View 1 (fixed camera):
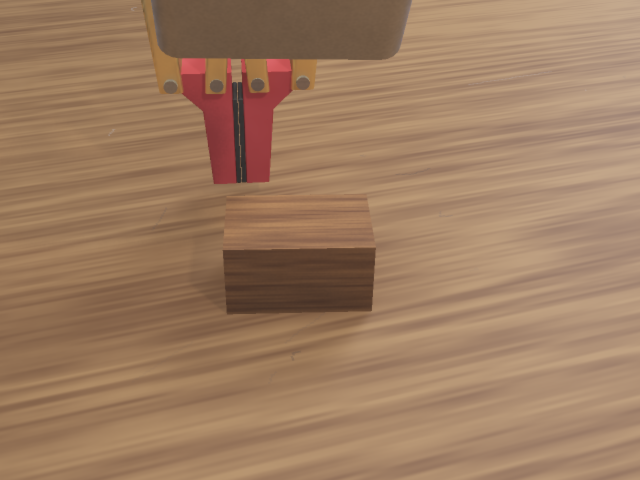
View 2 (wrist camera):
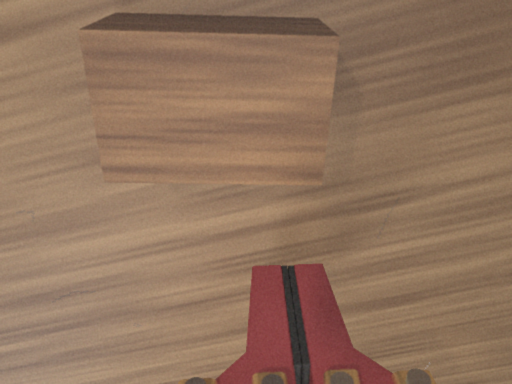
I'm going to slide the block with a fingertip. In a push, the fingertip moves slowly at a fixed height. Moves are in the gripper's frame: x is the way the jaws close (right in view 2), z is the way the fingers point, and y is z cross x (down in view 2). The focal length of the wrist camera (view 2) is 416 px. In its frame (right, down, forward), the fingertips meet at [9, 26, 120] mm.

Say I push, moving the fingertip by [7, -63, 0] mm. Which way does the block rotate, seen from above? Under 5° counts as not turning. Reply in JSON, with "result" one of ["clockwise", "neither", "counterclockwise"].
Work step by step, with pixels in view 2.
The push goes from [287, 283] to [326, 58].
In view 2, it goes mostly up.
The center of mass is at [216, 96]. Projected to the push's height, it's at [217, 90].
The push's line passes right of the center of mass.
Pushing up, right of the center of mass, turns it counterclockwise.
Answer: {"result": "counterclockwise"}
